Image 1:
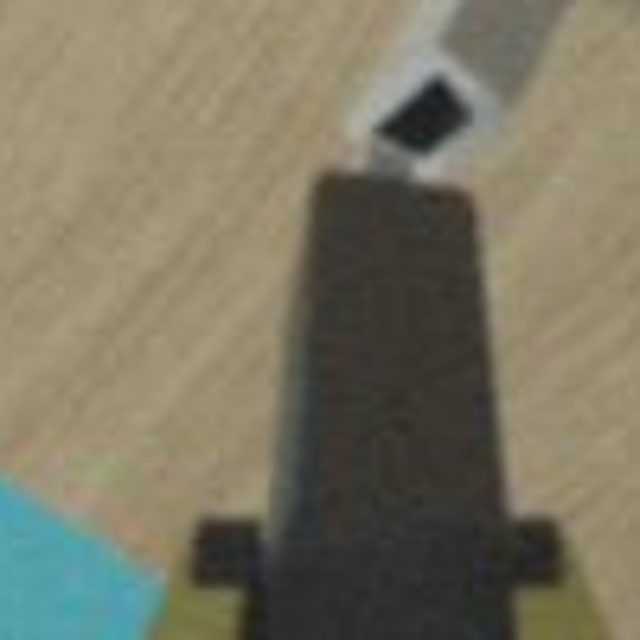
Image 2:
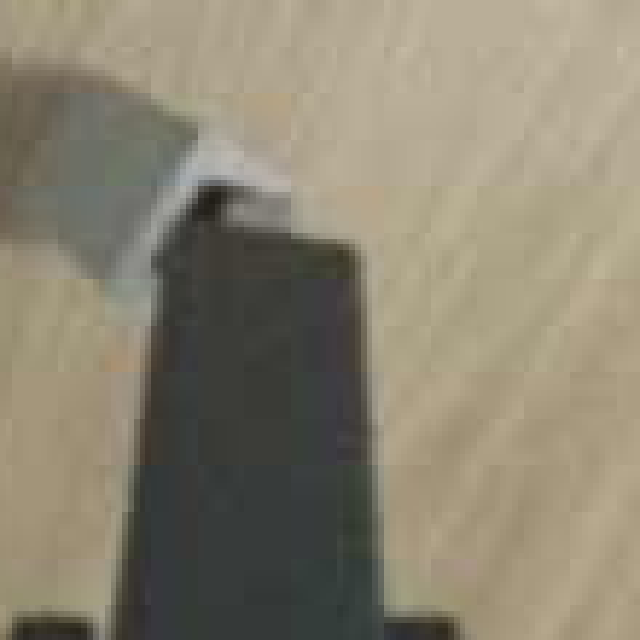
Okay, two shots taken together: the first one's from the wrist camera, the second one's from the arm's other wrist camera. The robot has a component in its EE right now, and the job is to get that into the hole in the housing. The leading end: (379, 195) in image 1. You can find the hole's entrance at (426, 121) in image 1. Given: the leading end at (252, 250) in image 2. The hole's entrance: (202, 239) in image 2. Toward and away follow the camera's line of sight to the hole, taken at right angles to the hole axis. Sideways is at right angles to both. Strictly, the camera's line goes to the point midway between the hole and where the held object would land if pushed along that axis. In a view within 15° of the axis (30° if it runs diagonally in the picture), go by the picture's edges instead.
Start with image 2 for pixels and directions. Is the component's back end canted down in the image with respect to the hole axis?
Yes
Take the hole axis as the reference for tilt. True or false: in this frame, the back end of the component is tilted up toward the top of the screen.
False
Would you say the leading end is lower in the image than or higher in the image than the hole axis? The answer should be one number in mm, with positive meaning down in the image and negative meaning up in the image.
-1.7
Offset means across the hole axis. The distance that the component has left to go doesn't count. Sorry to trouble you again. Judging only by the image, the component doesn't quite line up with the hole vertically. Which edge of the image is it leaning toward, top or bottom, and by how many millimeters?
Top, 1.7 mm
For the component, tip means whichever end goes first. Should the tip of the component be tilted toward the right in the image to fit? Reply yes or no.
no
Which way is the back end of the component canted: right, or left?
It's canted left.
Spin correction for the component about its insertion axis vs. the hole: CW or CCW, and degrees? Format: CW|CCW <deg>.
CW 28
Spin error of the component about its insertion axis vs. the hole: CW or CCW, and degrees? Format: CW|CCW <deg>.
CCW 28
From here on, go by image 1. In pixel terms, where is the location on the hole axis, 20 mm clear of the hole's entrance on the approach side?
(370, 221)
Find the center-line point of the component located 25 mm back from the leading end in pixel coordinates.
(379, 301)
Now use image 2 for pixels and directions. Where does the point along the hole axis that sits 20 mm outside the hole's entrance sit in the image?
(261, 280)
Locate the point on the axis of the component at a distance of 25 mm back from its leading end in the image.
(246, 376)
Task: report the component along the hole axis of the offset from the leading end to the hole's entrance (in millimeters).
13.6 mm
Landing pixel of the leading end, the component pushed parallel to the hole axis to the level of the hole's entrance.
(212, 223)
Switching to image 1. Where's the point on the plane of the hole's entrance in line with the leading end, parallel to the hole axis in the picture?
(416, 128)
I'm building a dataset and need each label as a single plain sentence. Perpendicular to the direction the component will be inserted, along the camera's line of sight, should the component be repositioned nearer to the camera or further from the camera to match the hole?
It should be repositioned nearer to the camera.
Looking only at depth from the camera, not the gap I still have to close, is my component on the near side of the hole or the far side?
It's on the far side.
